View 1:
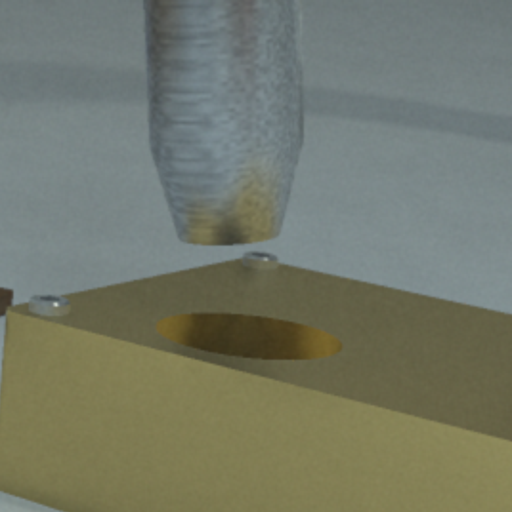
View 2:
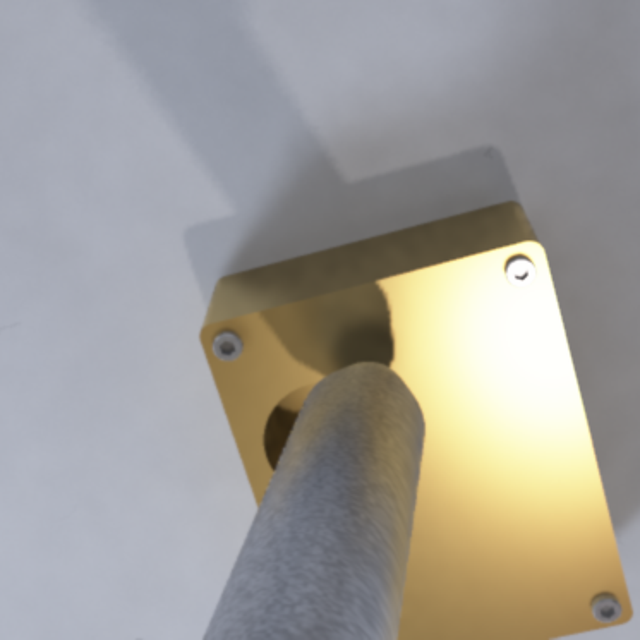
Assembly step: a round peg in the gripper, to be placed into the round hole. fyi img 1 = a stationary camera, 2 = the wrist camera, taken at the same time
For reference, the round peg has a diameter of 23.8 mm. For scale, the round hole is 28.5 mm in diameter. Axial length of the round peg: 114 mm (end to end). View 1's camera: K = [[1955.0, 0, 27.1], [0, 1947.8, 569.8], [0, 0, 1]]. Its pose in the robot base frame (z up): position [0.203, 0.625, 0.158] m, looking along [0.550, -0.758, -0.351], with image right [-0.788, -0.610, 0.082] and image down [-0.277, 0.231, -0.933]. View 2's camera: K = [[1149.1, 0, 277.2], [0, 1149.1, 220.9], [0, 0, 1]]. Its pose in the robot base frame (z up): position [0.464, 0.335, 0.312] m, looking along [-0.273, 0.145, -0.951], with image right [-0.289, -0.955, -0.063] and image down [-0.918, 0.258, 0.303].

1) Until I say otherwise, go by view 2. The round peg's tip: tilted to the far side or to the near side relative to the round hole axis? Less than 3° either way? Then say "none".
far side
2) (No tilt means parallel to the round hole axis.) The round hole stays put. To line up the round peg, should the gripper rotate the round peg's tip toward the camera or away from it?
Rotate the tip 5° toward the camera.
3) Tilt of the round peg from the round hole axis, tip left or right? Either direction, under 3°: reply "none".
right
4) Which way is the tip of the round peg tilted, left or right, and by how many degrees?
Right, 7 degrees
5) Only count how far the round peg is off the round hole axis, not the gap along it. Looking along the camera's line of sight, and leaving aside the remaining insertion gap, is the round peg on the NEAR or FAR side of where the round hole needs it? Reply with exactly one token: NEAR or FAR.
NEAR
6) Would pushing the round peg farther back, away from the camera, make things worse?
No
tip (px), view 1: (229, 235)
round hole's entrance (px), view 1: (248, 335)
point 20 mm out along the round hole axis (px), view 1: (265, 204)
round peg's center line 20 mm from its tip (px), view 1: (225, 107)
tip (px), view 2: (369, 399)
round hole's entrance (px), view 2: (329, 441)
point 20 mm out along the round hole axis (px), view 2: (327, 490)
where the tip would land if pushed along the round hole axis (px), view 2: (368, 374)
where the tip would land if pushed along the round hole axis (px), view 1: (220, 307)
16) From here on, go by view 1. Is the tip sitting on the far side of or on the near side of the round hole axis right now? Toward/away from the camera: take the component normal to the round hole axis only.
far side
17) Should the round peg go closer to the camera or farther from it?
Closer
